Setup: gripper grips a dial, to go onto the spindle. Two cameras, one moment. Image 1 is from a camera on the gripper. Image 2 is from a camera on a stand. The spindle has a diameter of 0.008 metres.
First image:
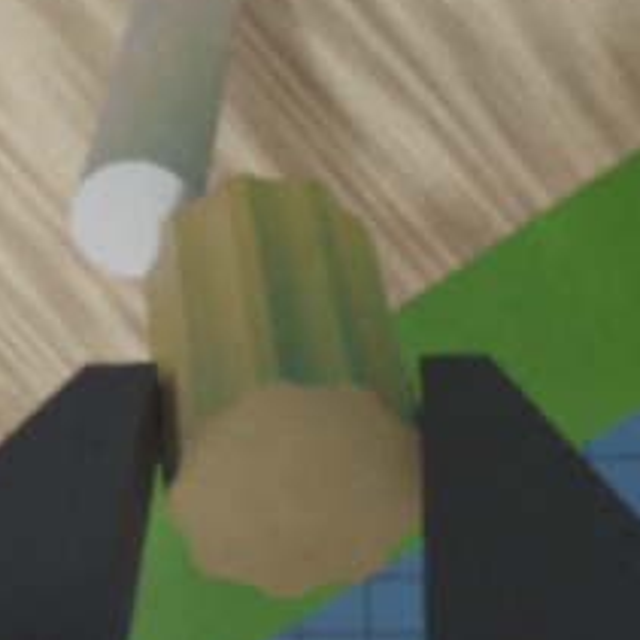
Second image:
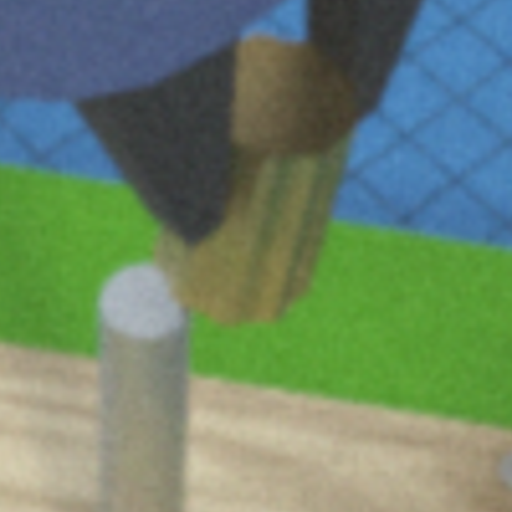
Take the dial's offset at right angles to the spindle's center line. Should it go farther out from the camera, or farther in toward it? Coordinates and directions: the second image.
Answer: Farther in toward the camera, 3.2 mm.
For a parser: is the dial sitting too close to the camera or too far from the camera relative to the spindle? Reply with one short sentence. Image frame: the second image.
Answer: It is too far from the camera.
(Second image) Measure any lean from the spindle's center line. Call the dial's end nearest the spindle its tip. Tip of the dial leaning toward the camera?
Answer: Yes
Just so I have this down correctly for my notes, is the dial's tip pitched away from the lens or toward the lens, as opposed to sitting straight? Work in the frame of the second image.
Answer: Toward
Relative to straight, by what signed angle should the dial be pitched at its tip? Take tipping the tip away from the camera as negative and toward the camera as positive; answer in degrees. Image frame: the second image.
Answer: -3°
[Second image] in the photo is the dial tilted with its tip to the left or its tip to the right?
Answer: left
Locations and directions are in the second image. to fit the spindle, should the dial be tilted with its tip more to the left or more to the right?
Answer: right
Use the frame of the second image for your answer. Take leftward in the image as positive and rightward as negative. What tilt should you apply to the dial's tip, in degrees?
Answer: -8°
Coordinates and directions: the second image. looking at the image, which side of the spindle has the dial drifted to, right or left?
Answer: right
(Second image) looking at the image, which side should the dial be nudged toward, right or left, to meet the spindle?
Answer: left
